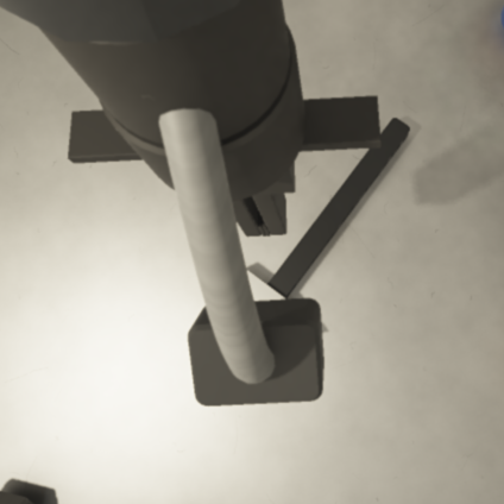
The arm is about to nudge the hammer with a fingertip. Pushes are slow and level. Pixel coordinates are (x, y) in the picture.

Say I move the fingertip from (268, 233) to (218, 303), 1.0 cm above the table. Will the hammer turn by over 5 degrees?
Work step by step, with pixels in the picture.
In the picture, it goes mostly down.
The center of mass is at (276, 287).
The push's line passes left of the center of mass.
Pushing down, left of the center of mass, turns it counterclockwise.
Answer: Yes.
